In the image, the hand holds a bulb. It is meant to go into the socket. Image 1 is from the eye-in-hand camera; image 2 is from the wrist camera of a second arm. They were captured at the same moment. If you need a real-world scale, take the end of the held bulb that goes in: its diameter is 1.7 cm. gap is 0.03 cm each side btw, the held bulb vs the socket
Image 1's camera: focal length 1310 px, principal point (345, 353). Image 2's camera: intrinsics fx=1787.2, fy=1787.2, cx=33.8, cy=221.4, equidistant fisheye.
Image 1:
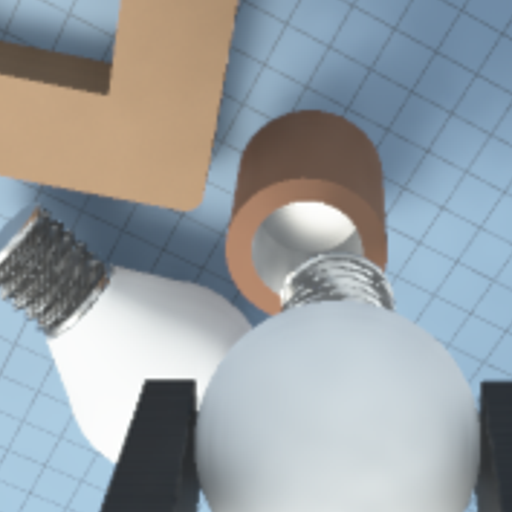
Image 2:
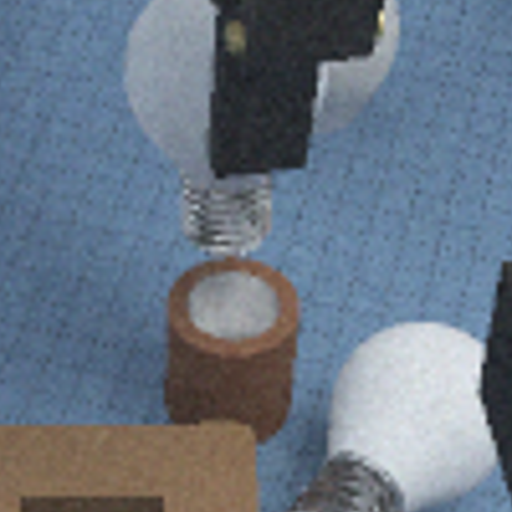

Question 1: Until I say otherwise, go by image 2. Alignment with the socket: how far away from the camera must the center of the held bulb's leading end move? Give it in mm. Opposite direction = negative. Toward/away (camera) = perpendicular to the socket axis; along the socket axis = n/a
-4.6

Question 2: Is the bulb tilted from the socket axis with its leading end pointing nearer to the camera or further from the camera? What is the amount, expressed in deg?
0.5 degrees further

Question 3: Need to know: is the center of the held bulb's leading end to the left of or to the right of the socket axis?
left

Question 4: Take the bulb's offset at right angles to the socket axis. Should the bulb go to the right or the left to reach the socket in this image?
The right
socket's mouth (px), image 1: (306, 252)
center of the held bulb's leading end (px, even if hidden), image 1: (338, 300)
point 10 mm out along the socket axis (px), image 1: (305, 283)
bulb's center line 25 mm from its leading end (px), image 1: (338, 388)
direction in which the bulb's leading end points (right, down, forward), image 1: [0.00, -0.50, 0.87]
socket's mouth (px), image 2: (233, 305)
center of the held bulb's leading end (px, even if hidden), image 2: (226, 226)
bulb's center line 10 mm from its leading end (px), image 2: (226, 187)
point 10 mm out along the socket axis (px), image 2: (235, 268)
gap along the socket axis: 16.5 mm
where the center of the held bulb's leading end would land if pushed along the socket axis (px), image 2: (223, 287)
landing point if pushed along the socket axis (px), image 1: (338, 249)

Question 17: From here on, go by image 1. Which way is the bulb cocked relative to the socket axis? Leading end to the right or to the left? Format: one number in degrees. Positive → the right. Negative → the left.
0.0
